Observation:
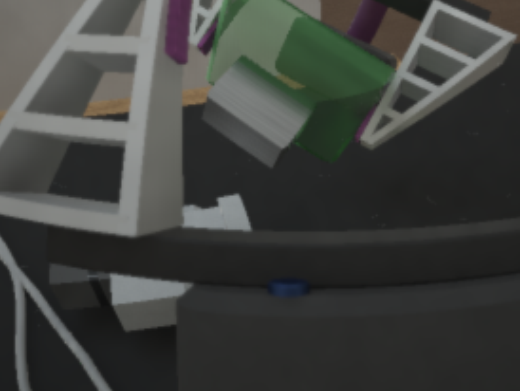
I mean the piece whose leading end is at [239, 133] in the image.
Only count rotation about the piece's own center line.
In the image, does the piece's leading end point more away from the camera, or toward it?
toward
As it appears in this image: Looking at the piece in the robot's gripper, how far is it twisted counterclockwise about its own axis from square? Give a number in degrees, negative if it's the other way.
-11
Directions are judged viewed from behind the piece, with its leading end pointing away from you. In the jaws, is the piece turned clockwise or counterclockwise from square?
counterclockwise
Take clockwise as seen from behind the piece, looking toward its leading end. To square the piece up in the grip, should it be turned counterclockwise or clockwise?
clockwise
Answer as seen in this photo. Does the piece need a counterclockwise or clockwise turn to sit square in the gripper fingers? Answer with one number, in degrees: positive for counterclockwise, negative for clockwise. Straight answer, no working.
11
